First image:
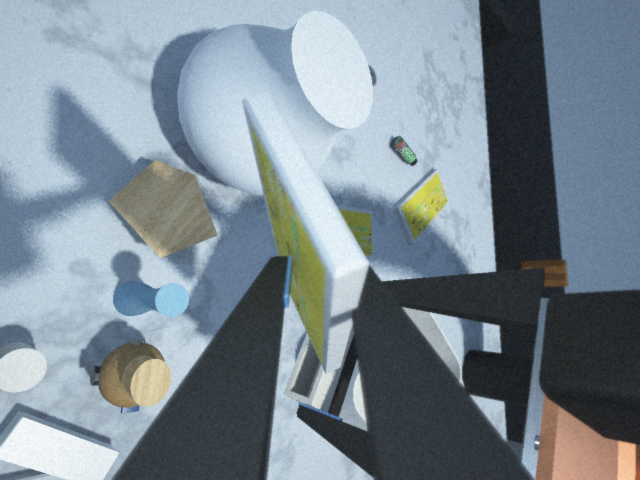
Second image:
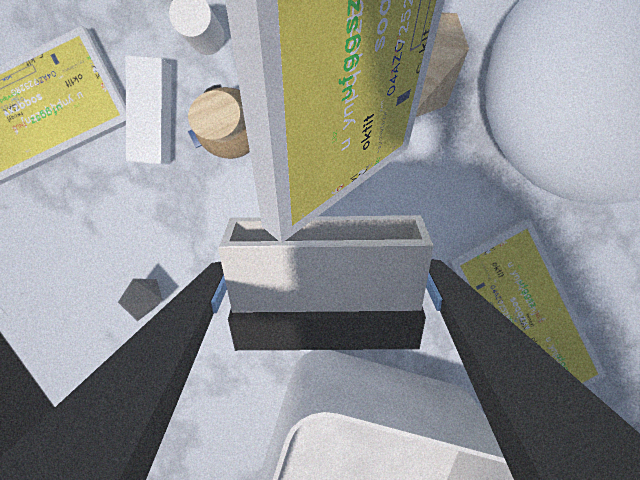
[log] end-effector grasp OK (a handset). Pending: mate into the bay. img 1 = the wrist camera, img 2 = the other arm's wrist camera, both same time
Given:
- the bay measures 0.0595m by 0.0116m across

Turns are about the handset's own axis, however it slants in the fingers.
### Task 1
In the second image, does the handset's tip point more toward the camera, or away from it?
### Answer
away
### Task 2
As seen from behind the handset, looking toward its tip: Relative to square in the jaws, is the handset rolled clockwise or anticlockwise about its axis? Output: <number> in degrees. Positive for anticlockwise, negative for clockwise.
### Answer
24
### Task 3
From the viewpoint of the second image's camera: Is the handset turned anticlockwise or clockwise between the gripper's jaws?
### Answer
anticlockwise
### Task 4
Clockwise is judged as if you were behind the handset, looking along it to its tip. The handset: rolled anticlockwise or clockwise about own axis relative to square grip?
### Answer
anticlockwise
